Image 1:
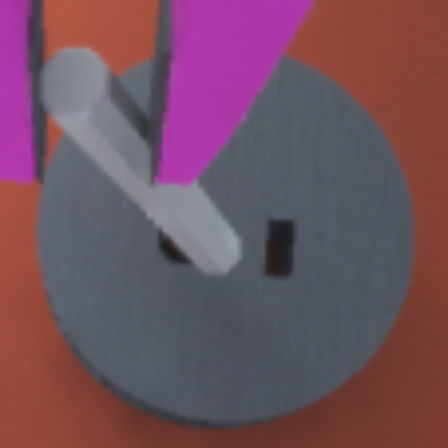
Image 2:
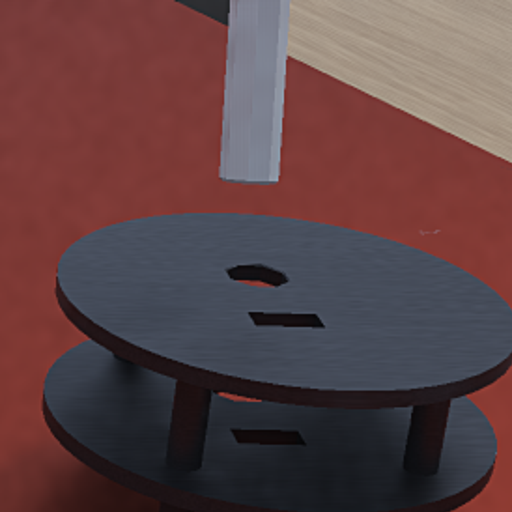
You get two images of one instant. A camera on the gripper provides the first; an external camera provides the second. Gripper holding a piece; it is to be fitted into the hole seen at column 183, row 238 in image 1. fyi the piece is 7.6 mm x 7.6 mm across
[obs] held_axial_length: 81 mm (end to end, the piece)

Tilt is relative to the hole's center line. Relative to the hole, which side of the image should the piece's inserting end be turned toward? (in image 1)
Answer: Left
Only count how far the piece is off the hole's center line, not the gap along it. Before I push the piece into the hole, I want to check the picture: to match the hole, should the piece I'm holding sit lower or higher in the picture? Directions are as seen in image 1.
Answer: higher
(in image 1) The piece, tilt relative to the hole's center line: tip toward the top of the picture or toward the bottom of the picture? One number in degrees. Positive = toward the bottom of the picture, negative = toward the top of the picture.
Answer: +1.5
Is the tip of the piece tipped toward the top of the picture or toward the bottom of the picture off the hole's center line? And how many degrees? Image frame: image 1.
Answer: Down, 1.5°
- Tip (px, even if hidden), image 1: x=216, y=250
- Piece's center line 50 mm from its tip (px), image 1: x=142, y=164
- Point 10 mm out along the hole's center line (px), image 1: x=187, y=226
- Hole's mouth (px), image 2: x=257, y=274
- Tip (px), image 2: x=248, y=182
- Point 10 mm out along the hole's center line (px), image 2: x=266, y=209
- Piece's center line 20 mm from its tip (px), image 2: x=257, y=36
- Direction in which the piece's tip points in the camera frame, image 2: [-0.05, 0.99, 0.16]
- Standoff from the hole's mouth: 15 mm
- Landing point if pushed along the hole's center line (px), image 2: x=233, y=285
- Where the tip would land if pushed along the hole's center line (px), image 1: x=207, y=267
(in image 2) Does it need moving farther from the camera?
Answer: Yes.
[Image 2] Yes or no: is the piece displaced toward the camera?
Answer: Yes
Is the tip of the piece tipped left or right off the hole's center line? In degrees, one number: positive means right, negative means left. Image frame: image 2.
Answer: +4.7
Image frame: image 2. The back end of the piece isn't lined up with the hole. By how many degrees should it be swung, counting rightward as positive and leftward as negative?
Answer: +4.7°
